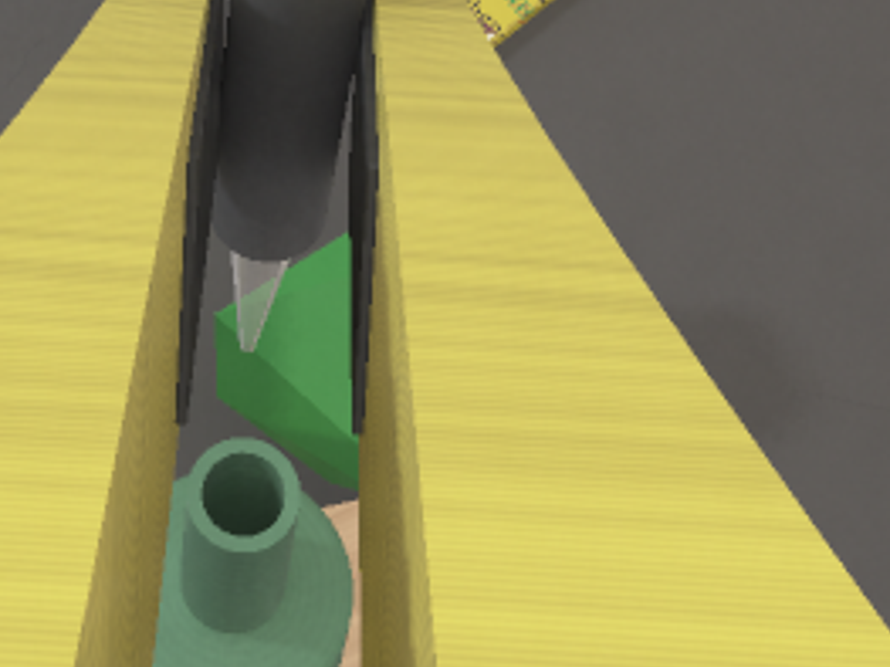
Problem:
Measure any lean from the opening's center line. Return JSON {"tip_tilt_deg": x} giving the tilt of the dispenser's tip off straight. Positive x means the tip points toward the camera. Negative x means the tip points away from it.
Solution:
{"tip_tilt_deg": 2}
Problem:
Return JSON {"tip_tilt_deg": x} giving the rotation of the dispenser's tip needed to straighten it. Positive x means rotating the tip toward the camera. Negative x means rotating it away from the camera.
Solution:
{"tip_tilt_deg": -2}
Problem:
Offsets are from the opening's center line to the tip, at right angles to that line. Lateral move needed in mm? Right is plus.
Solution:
1.3 mm
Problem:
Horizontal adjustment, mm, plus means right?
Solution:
1.3 mm
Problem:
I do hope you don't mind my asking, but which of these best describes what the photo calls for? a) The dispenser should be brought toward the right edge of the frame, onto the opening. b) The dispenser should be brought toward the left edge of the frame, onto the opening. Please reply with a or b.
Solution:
a
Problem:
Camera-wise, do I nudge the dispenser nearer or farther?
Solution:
farther
